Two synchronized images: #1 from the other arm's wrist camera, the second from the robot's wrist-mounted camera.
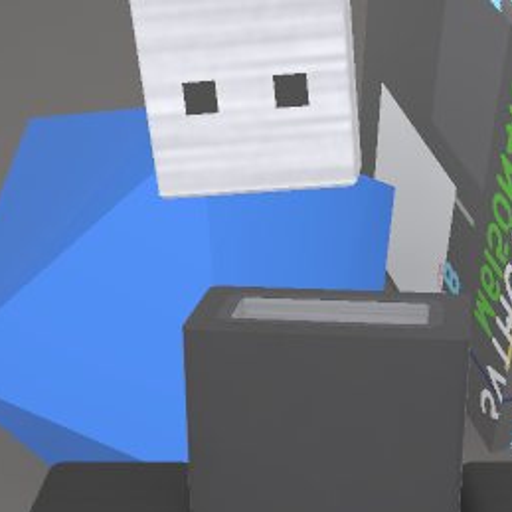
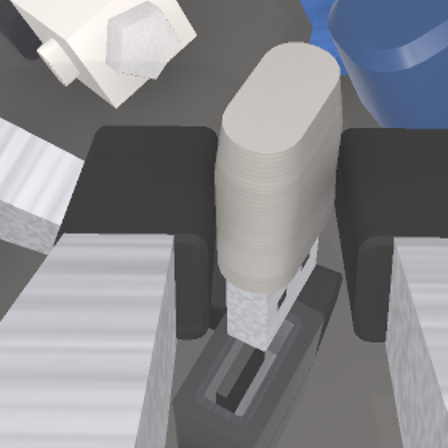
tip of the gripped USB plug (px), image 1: (261, 183)
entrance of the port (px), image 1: (331, 311)
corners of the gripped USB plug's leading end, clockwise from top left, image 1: (173, 180), (361, 167), (357, 186), (159, 200)
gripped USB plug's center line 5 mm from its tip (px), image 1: (252, 98)
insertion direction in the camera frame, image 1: [0.00, 0.89, 0.45]
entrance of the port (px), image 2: (249, 359)
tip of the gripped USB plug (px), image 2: (272, 298)
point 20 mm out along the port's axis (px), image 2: (255, 283)
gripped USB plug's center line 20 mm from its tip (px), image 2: (278, 185)
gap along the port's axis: 7.8 mm
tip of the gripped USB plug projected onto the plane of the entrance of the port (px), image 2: (269, 327)
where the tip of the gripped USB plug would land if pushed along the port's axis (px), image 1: (263, 308)
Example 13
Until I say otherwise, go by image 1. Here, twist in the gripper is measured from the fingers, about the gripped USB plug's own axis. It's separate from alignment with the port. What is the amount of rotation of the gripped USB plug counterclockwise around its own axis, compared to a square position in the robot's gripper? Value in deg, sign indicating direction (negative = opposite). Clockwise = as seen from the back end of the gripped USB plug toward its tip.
-27
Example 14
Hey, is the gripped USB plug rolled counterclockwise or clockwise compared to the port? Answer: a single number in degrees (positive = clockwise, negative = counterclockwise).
-1
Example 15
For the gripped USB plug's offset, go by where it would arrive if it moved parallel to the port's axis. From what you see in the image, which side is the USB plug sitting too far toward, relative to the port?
The left
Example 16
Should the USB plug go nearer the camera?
Yes
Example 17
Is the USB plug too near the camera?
No
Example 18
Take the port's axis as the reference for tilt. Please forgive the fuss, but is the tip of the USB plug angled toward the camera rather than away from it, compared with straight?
No
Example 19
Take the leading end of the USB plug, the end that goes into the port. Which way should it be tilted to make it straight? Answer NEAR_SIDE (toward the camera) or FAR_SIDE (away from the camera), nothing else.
NEAR_SIDE
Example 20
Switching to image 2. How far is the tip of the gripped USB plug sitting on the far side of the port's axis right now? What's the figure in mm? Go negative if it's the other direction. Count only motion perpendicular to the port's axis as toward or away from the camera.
4.0
